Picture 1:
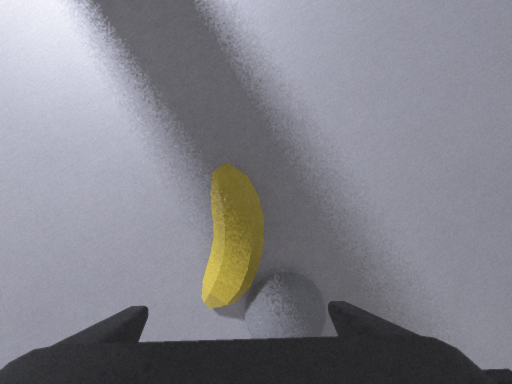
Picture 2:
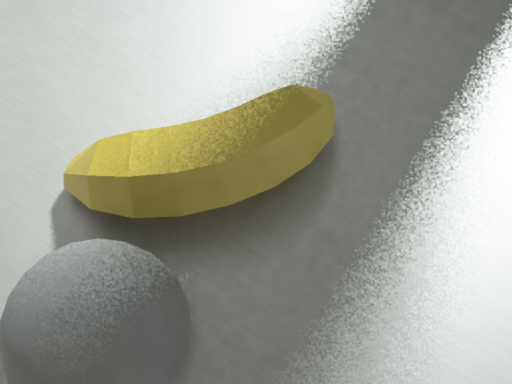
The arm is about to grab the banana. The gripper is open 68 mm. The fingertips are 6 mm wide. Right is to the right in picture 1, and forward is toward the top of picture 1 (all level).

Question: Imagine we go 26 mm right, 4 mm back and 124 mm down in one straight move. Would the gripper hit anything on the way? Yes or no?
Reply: Yes
